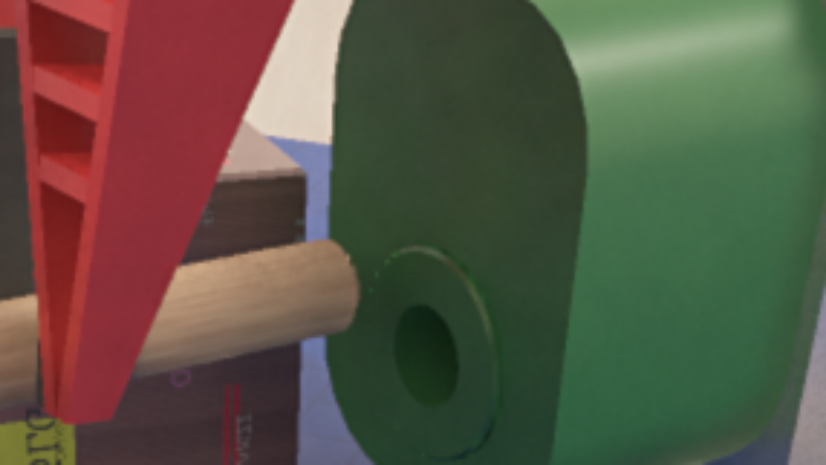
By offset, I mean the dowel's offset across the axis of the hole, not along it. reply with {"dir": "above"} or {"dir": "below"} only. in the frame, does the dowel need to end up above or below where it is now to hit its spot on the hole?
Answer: {"dir": "below"}
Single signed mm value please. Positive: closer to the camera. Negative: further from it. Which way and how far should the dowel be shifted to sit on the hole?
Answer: 6.6
